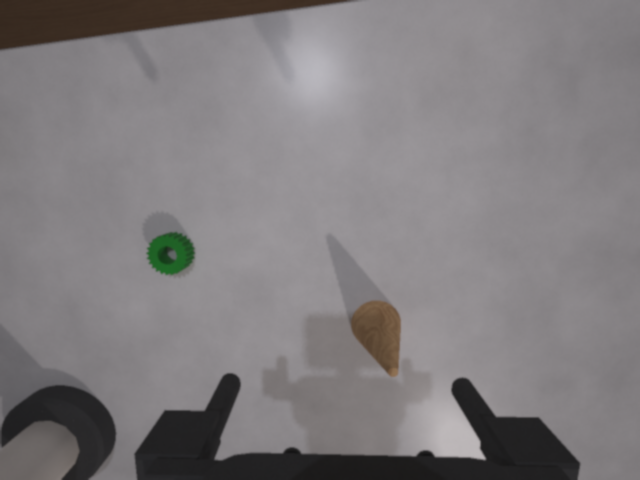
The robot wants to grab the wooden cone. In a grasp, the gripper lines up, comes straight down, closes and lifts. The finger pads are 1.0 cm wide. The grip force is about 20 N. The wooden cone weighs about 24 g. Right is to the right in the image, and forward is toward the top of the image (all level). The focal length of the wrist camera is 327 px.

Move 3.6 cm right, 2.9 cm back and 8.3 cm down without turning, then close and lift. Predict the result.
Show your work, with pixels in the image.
Open fingertips: [327, 346] and [453, 348]
Their height above the table: 5.6 cm
Way in: clear.
The fingers overlap it by 1.0 cm from their tips.
They meet a corner or a slope.
That's too steep for friction to hold.
Answer: It slips out of the fingers as they lift.

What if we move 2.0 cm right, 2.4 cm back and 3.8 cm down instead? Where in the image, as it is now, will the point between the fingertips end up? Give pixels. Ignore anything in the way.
[377, 379]

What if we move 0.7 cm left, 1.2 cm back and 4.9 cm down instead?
[326, 348]

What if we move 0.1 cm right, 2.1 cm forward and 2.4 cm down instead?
[343, 311]

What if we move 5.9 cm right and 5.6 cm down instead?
[441, 324]

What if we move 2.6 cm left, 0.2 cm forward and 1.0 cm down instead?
[284, 364]

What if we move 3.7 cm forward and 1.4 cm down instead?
[344, 286]

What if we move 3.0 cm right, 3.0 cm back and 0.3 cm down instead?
[413, 442]

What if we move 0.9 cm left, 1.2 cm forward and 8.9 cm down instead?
[323, 285]
